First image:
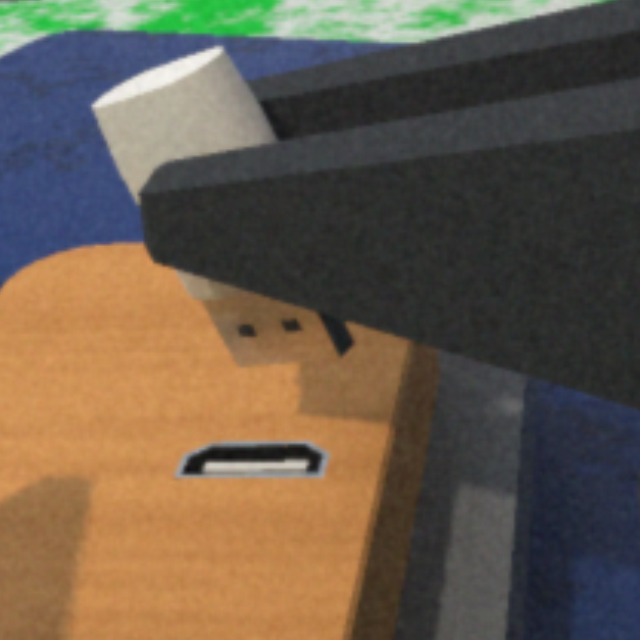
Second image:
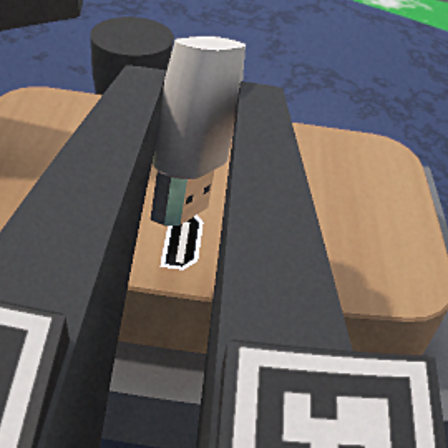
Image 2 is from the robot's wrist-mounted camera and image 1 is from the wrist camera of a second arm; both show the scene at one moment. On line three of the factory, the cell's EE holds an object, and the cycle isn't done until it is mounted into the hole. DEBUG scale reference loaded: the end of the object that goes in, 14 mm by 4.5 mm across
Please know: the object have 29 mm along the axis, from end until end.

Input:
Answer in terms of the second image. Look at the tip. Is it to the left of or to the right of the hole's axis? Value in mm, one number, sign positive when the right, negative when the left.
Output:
-0.5

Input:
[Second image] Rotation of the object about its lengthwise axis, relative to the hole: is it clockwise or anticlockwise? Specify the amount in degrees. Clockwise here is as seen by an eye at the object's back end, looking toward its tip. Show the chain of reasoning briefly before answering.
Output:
Across its tip, its midline runs from [171, 208] to [194, 217]
Matched to the hole, that would run from [170, 210] to [196, 215]
So it's rolled about 25° clockwise
So: 25° clockwise

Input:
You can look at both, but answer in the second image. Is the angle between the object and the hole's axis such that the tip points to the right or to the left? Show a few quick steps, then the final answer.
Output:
Tip at [183, 213]
20 mm back along its center line: [201, 100]
If it were straight, that would be at [193, 116]
The difference has a component of 6.2 px to the right
At about 6.43 px/mm, that's 6.2 / 6.43 = 1.0 mm
Its back end leans asin(1.0 / 20) = 3° that way, so its tip points to the left
So: Left

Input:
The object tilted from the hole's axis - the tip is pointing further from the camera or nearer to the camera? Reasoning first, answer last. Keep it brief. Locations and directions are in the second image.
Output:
If it were straight, the object would be seen about 47° from end-on
It's seen about 65° from end-on
Its back end leans 65 - 47 = 18° further from the camera, so its tip points nearer to the camera
So: Nearer

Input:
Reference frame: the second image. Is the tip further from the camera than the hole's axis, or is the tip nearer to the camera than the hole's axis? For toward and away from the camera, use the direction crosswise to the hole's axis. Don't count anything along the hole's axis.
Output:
Nearer

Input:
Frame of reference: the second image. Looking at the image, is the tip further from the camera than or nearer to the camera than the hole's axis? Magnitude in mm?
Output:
7.0 mm nearer

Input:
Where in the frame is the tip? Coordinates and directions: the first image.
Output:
[300, 351]

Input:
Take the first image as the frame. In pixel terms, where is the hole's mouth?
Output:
[254, 459]

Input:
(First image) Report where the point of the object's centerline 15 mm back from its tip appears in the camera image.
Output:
[230, 219]

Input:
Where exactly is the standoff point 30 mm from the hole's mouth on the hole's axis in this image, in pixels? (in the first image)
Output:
[202, 195]

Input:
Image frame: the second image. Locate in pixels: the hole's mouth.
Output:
[183, 238]

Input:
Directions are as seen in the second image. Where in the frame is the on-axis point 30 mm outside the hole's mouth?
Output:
[197, 108]

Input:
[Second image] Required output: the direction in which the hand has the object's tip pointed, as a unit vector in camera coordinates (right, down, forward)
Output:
[-0.18, 0.95, 0.25]

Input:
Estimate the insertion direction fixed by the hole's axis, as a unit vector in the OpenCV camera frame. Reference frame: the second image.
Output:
[-0.15, 0.83, 0.54]

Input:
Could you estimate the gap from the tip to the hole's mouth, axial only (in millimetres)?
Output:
13.1

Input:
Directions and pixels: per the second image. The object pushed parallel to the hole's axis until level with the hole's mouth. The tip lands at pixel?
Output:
[177, 264]

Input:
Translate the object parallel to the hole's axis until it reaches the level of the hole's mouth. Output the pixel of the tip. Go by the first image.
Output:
[318, 459]
